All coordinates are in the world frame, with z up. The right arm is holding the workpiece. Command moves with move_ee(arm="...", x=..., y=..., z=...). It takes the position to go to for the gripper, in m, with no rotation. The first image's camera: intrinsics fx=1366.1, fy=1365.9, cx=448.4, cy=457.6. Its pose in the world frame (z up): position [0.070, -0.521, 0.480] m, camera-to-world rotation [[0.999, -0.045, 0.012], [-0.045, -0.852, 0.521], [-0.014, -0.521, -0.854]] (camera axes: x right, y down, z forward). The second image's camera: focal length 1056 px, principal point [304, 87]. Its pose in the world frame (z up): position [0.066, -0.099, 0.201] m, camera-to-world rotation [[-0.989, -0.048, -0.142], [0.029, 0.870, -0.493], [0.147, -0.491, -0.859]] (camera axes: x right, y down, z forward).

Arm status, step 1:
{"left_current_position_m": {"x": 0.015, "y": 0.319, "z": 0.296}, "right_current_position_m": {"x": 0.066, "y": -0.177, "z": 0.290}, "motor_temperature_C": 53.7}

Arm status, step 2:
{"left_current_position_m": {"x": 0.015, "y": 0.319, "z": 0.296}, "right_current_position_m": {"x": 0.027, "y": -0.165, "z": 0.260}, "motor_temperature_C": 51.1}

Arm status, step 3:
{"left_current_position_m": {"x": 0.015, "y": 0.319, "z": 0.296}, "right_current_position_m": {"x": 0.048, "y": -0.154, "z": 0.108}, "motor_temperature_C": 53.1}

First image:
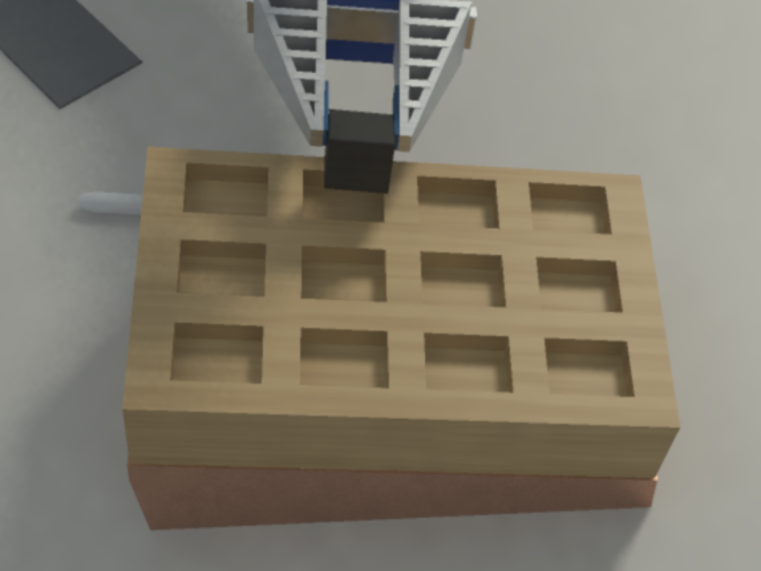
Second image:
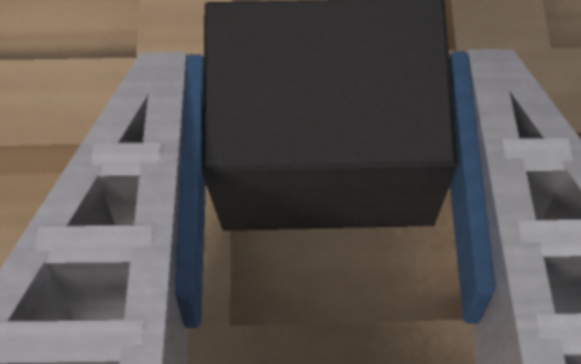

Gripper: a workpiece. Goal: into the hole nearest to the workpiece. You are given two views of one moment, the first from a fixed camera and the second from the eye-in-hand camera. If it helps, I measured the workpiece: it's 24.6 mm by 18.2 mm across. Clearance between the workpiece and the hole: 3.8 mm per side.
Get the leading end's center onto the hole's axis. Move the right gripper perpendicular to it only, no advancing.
move_ee(arm="right", x=0.044, y=-0.151, z=0.109)

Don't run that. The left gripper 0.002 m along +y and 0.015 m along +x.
move_ee(arm="left", x=0.030, y=0.321, z=0.296)

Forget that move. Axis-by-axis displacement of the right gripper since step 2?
{"x": 0.021, "y": 0.011, "z": -0.152}

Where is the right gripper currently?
{"x": 0.048, "y": -0.154, "z": 0.108}
